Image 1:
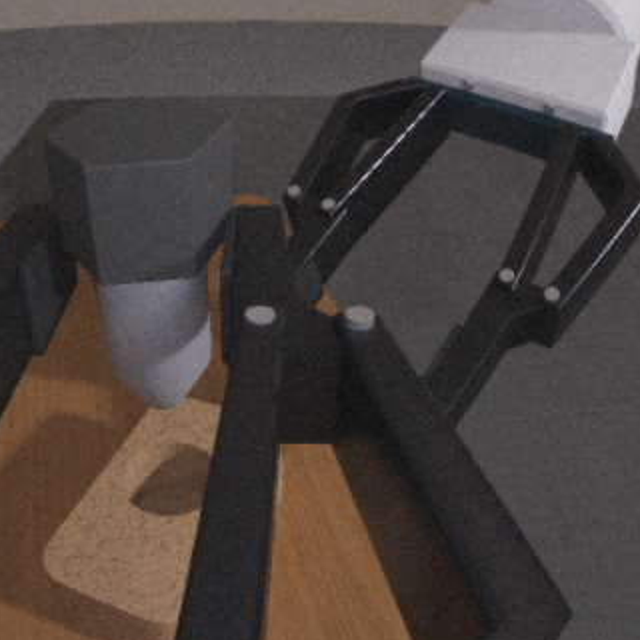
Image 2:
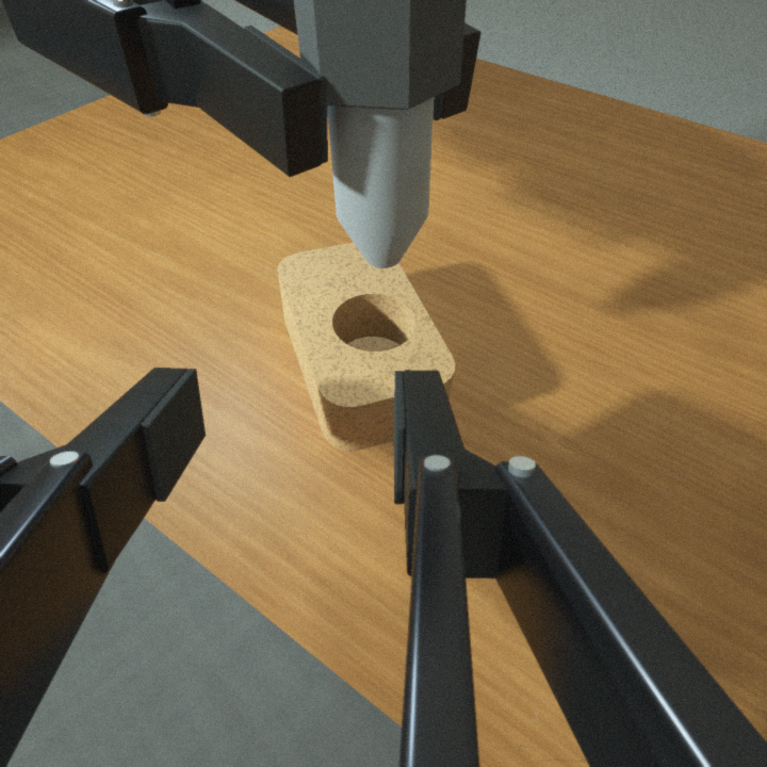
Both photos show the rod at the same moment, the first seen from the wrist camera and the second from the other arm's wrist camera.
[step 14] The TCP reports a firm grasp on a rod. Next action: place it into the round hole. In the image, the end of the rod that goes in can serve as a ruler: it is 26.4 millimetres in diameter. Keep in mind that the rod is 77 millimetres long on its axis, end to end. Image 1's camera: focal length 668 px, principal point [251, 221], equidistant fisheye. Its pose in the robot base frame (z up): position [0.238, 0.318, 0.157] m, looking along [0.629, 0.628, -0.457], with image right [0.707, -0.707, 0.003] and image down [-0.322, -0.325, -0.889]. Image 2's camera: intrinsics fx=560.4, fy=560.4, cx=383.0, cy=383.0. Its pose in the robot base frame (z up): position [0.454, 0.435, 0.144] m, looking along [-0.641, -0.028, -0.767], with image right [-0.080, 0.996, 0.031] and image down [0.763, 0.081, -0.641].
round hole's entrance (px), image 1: [170, 477]
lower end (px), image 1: [164, 395]
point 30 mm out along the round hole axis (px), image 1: [162, 403]
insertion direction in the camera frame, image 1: [0.00, 0.89, 0.46]
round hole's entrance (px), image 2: [373, 321]
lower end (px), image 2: [383, 258]
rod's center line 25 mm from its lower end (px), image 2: [381, 180]
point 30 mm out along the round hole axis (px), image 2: [375, 250]
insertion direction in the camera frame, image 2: [-0.03, 0.64, 0.77]
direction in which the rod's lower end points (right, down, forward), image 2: [0.02, 0.69, 0.73]
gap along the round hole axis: 29 mm
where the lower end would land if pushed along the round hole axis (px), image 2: [380, 327]
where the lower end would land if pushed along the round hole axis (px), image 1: [172, 468]
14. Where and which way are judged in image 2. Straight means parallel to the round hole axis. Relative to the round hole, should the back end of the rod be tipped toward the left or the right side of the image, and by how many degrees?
Toward the right side, 2.9 degrees
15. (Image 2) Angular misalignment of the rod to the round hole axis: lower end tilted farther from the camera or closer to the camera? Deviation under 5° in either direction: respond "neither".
neither
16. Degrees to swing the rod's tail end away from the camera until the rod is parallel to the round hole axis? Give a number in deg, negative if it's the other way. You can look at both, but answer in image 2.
-3.5
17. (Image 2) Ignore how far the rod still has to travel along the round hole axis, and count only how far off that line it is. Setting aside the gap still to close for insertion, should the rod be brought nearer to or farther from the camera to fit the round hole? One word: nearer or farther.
farther
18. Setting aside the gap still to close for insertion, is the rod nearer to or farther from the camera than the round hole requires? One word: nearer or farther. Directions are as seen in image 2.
nearer
